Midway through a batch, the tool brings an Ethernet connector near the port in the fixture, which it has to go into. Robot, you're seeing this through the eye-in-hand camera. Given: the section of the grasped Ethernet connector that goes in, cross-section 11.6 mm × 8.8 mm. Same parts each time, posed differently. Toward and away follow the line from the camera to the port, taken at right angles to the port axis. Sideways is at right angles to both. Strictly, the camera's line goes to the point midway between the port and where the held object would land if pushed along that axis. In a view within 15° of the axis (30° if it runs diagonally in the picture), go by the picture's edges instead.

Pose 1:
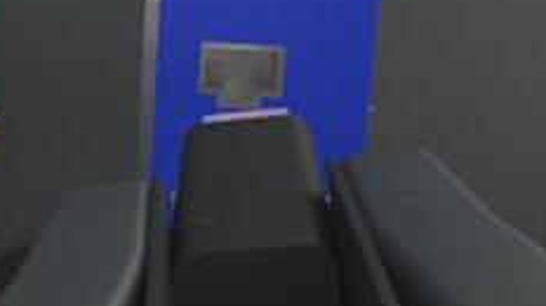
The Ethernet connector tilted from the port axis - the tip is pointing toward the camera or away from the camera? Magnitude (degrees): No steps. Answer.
2° away
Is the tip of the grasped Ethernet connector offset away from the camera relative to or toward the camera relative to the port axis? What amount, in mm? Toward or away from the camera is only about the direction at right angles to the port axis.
1 mm away
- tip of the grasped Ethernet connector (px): [247, 133]
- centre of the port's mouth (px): [241, 70]

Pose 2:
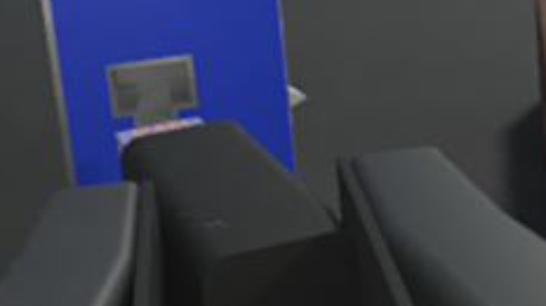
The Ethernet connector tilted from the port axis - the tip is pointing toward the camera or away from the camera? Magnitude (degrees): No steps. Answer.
2° away
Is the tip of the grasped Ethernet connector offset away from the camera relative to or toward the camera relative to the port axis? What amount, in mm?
2 mm away
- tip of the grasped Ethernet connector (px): [159, 147]
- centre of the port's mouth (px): [151, 86]

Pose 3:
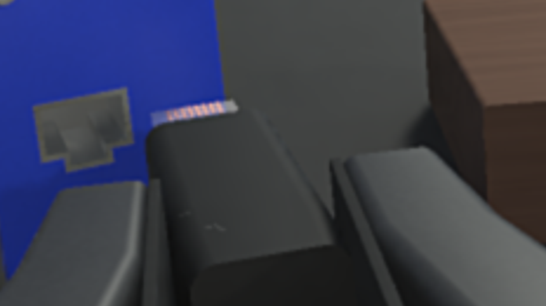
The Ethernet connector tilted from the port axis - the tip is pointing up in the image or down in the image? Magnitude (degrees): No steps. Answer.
1° up
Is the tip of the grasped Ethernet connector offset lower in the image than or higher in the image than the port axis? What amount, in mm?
1 mm higher
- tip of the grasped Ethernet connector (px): [194, 128]
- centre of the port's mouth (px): [84, 125]

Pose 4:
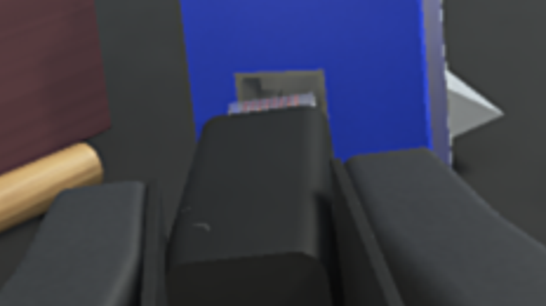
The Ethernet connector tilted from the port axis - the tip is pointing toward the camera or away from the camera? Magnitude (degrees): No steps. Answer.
2° away
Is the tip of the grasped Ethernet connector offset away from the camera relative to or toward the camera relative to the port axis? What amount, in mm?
2 mm toward
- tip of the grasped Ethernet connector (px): [275, 119]
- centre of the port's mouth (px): [281, 98]

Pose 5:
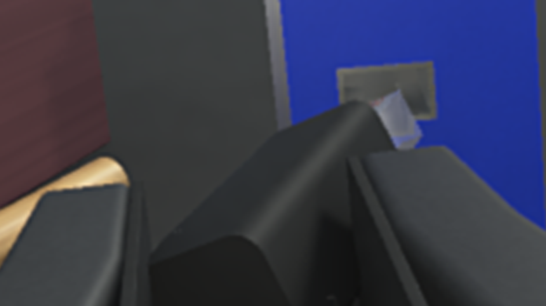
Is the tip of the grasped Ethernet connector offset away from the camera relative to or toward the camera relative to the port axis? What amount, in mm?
1 mm away
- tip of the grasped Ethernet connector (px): [374, 127]
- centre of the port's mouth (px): [386, 93]

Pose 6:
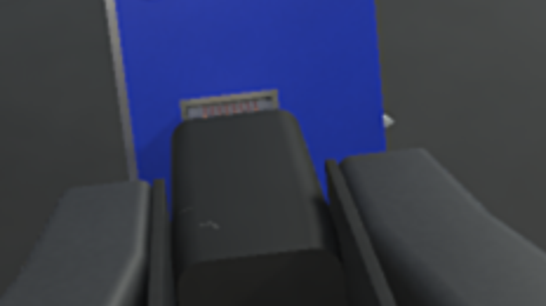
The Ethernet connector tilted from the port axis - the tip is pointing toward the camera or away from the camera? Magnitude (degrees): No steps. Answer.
0°
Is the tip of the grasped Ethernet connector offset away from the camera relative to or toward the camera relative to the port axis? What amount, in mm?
0 mm
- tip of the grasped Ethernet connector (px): [231, 125]
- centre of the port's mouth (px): [231, 124]

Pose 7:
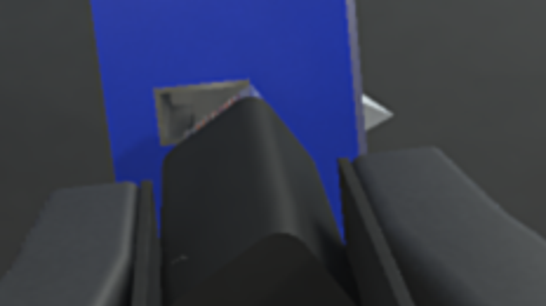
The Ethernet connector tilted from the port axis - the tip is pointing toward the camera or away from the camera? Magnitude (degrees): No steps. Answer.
0°
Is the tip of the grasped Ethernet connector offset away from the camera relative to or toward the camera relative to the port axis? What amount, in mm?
1 mm away
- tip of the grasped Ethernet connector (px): [231, 125]
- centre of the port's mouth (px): [204, 112]
